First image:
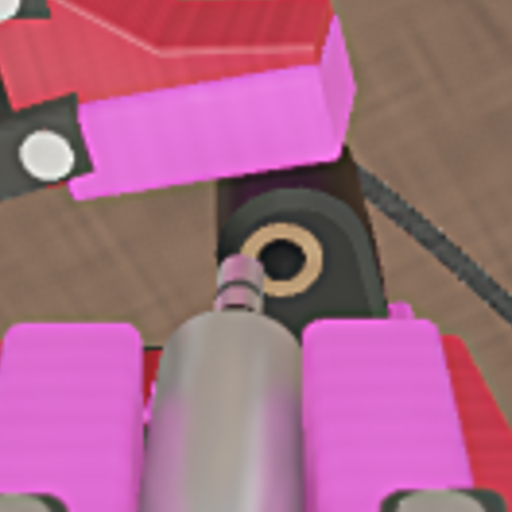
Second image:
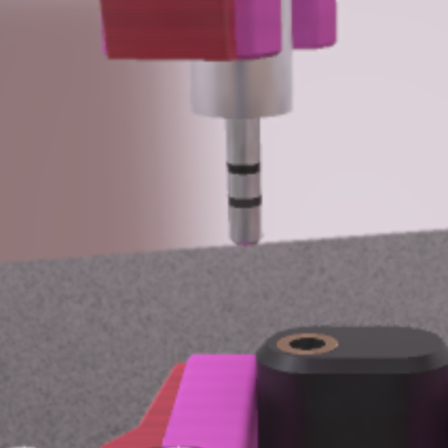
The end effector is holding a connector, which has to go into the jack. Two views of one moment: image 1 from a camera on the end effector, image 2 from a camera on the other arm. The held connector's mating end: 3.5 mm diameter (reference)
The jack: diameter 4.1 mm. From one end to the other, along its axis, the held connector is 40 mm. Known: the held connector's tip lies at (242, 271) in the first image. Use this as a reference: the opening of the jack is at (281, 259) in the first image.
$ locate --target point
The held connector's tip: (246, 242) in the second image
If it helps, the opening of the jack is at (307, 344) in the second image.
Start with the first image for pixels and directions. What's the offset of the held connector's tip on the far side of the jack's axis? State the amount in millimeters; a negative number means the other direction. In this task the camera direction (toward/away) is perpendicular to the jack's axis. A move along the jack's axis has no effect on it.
-5.7
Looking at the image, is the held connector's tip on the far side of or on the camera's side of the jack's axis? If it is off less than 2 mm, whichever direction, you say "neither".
camera's side
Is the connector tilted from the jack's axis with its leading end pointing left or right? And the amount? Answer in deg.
3.6° right
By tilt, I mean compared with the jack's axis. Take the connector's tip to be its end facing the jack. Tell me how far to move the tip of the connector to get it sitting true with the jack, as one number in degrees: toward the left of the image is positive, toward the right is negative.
3.6°
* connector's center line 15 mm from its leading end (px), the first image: (232, 380)
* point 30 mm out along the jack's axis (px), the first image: (297, 468)
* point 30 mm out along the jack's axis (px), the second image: (303, 67)
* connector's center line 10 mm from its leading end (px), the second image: (243, 148)
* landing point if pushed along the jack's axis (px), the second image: (249, 350)
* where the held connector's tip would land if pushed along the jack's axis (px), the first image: (239, 201)
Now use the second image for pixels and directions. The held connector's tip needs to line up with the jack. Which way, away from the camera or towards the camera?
away
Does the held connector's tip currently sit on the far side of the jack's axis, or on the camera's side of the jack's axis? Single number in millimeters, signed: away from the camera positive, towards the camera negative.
-1.5
